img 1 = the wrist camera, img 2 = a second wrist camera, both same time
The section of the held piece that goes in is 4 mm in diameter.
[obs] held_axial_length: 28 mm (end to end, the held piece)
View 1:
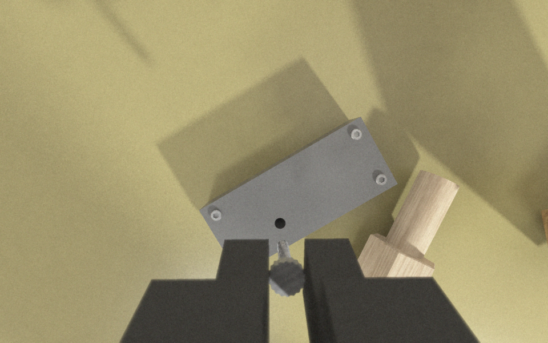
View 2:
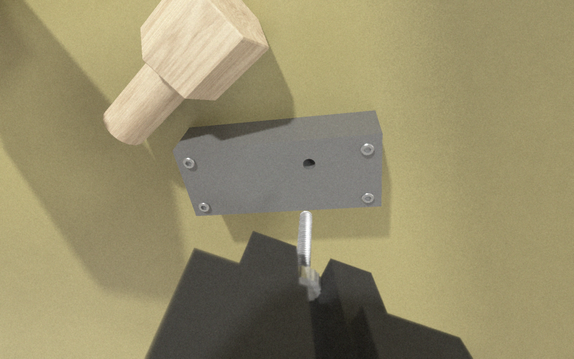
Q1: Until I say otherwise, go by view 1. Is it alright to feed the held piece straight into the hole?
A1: Yes. It's lined up and straight, so guide it straight in.
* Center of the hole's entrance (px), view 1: [280, 223]
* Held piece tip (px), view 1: [282, 245]
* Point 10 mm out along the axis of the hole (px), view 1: [280, 229]
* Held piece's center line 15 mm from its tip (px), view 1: [284, 260]
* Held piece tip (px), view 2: [306, 215]
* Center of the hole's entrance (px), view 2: [309, 164]
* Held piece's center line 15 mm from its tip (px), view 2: [303, 250]
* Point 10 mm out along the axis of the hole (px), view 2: [308, 178]
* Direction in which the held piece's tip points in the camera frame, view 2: [0.08, -0.56, 0.82]
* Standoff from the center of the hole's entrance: 30.6 mm
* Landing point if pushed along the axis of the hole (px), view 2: [309, 164]
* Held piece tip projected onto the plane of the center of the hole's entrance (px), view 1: [280, 223]
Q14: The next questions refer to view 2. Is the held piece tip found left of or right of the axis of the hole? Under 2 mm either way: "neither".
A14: neither
